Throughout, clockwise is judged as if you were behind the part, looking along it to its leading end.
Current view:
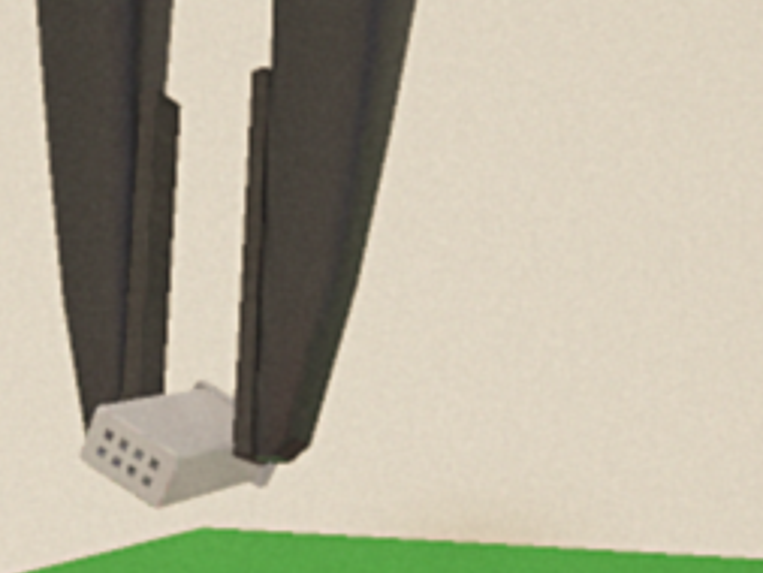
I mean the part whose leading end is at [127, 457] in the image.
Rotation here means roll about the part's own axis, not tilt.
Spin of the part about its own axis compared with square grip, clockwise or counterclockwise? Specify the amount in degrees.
32 deg counterclockwise

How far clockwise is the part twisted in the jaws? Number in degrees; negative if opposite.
-32
